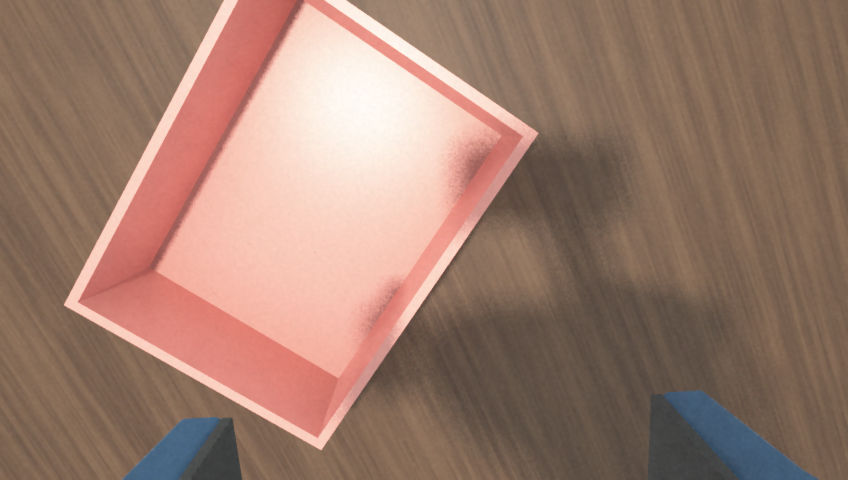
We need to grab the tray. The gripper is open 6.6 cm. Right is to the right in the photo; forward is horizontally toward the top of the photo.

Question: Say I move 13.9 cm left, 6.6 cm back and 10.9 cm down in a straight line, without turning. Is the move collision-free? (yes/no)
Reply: yes
